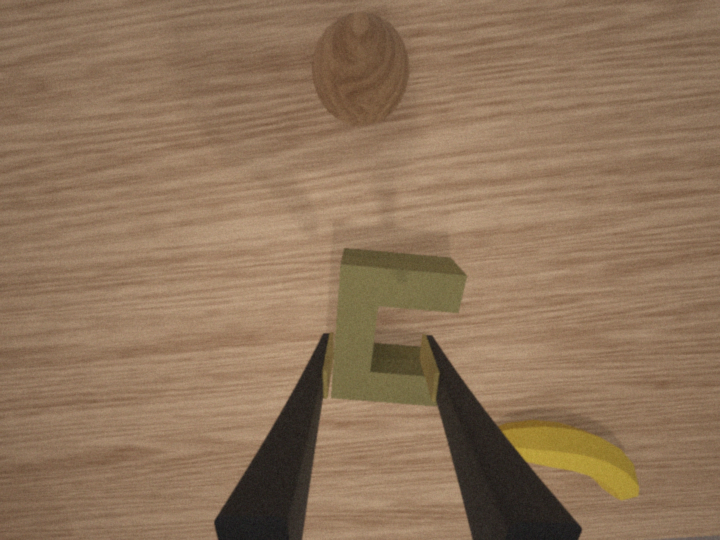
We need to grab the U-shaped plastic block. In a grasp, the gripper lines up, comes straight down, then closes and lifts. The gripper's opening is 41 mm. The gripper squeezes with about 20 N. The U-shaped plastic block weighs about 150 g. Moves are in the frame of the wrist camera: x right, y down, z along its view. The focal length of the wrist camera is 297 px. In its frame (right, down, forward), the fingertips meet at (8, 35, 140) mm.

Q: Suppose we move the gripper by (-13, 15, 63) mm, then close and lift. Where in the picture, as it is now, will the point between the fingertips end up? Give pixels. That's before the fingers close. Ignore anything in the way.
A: (353, 343)

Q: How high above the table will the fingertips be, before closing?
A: 22 mm

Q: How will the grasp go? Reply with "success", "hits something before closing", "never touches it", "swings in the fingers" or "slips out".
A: success

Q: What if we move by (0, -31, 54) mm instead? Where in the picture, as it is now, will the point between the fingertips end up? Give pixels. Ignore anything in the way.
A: (372, 277)

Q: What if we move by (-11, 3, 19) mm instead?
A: (354, 342)

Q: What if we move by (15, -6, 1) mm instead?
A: (408, 332)

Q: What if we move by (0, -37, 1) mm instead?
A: (376, 265)

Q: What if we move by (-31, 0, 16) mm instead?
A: (315, 337)

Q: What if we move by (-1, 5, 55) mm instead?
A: (370, 331)

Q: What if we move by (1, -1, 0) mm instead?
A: (379, 343)
